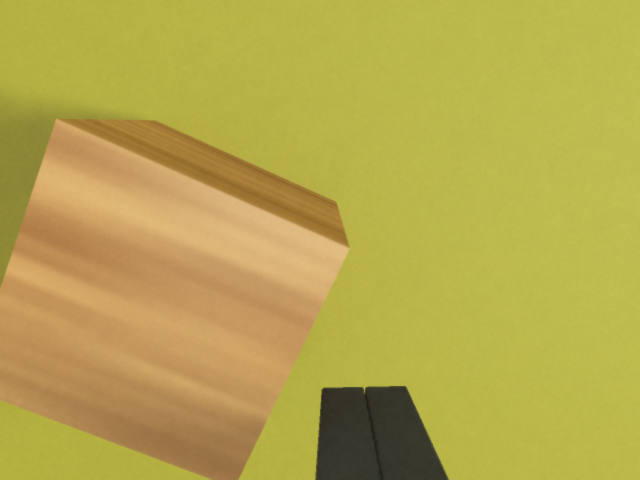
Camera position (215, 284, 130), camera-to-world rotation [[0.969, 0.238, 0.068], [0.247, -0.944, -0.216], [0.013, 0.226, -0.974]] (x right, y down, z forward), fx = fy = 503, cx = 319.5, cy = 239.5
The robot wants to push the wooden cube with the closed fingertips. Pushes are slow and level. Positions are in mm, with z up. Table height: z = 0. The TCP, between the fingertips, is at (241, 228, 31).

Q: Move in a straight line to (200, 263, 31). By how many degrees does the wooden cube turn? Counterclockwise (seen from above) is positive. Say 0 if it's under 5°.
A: 34
